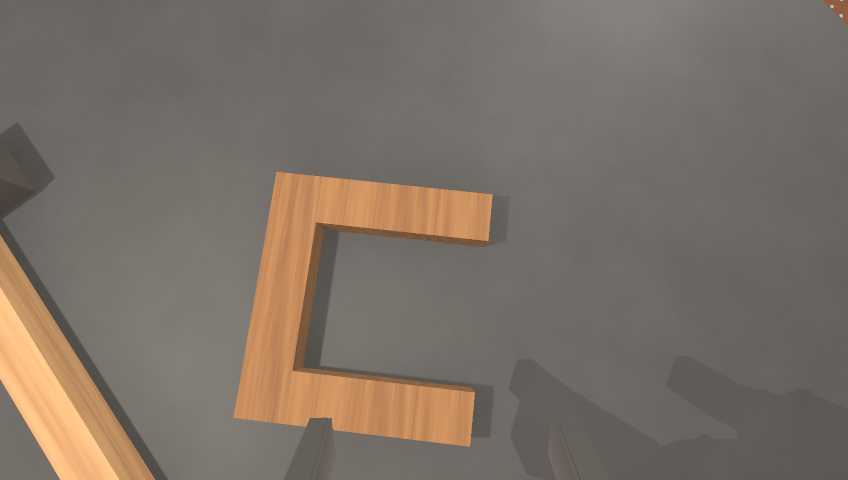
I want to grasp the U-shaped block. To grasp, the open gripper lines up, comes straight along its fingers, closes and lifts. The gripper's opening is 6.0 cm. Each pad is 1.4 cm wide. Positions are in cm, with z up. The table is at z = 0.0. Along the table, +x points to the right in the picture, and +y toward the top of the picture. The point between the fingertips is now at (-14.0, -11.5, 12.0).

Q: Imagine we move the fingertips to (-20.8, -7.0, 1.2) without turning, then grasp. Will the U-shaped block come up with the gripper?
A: Yes.

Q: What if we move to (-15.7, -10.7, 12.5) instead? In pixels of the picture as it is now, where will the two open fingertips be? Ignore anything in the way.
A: (266, 411) and (487, 407)

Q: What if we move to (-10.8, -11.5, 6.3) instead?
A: (442, 404) and (593, 401)
